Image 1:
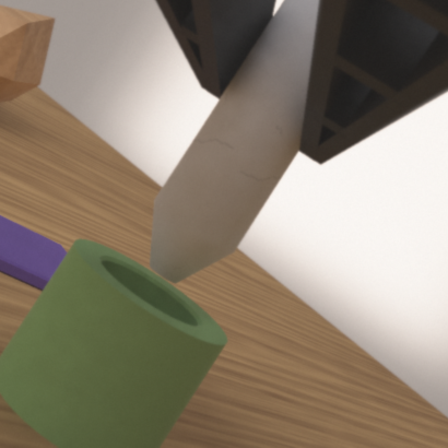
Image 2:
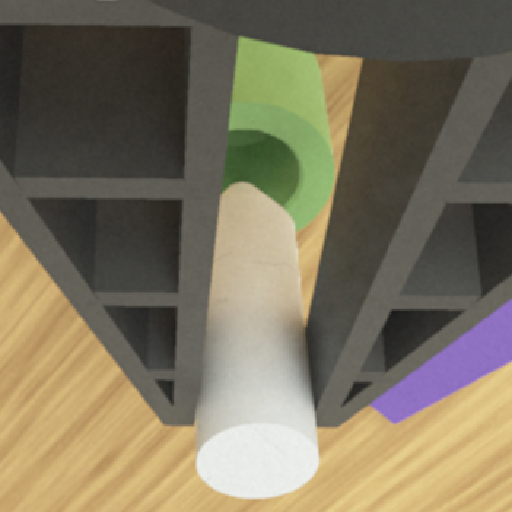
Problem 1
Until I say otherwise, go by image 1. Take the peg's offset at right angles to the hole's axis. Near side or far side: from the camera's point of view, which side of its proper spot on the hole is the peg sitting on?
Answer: Far side
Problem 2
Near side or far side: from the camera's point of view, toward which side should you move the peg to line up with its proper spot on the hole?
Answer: Near side
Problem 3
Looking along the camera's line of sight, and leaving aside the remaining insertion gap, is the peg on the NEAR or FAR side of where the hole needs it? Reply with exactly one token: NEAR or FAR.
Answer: FAR
